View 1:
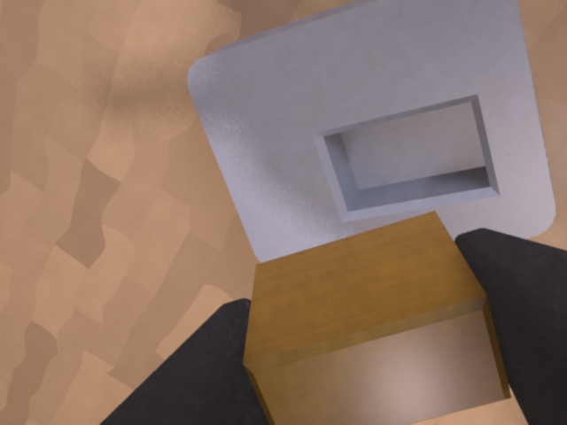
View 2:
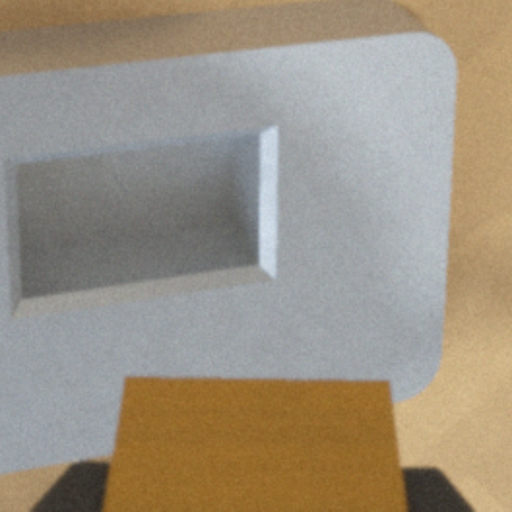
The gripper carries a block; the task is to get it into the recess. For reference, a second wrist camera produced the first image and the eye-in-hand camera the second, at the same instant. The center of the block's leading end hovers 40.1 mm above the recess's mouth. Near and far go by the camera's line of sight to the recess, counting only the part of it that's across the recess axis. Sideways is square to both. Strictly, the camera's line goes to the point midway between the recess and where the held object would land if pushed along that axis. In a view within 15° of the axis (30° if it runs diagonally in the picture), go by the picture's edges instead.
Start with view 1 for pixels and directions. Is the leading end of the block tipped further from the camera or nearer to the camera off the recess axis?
further

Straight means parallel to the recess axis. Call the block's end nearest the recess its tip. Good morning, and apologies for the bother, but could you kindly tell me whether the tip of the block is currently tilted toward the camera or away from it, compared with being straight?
Away

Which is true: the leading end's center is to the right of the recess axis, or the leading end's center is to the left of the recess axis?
left

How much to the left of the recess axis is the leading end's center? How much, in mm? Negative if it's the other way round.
0.6

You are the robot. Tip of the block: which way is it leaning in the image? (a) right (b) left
b

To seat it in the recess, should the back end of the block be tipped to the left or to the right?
left

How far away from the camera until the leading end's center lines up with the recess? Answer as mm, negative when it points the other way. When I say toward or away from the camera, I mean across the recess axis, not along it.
1.0

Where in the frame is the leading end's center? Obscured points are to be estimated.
[356, 275]

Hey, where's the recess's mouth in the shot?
[403, 164]

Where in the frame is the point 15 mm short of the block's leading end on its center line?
[370, 341]

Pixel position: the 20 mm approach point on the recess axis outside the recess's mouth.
[385, 212]

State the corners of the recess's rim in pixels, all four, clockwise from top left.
[321, 139], [470, 104], [490, 190], [346, 214]

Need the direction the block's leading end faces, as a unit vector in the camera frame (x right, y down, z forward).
[0.01, -0.37, 0.93]

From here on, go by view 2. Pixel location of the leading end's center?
[256, 430]

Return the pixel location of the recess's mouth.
[145, 221]

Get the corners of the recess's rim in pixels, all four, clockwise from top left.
[18, 169], [265, 139], [263, 270], [24, 306]

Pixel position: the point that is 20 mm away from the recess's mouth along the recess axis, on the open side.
[194, 308]

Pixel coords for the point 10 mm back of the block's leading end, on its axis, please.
[255, 501]

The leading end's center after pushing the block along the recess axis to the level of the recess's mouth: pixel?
[145, 231]

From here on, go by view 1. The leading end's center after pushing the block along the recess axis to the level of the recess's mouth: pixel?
[402, 158]
